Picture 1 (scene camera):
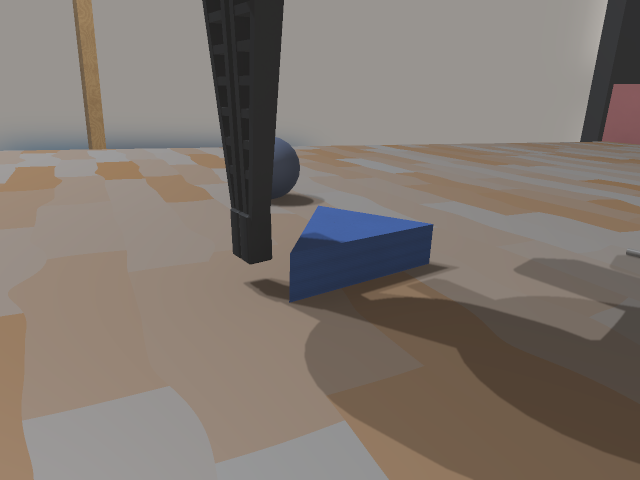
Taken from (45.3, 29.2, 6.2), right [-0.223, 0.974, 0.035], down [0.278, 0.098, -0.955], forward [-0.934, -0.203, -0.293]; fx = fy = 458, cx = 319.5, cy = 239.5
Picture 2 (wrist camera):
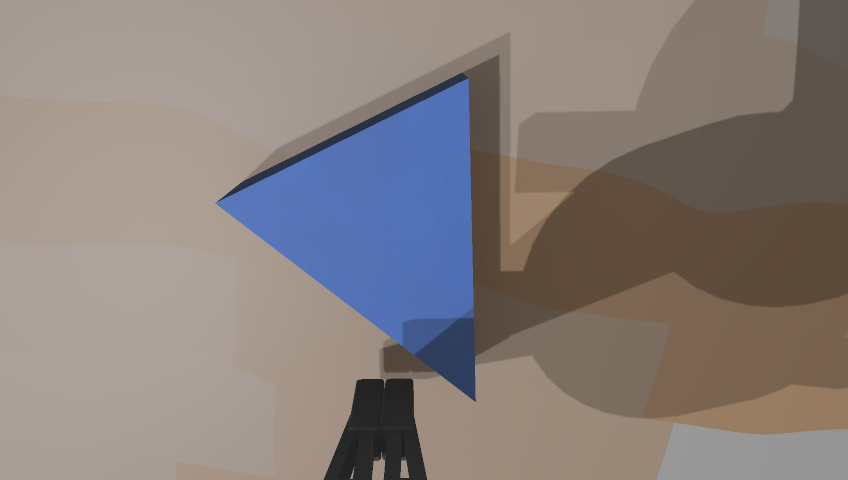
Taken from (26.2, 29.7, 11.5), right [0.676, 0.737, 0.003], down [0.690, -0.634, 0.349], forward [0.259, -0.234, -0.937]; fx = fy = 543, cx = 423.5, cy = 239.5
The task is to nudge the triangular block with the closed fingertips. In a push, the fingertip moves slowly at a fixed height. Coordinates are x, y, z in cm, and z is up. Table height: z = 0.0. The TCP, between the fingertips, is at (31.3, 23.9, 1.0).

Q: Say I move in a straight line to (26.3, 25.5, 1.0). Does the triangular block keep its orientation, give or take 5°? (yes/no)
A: no
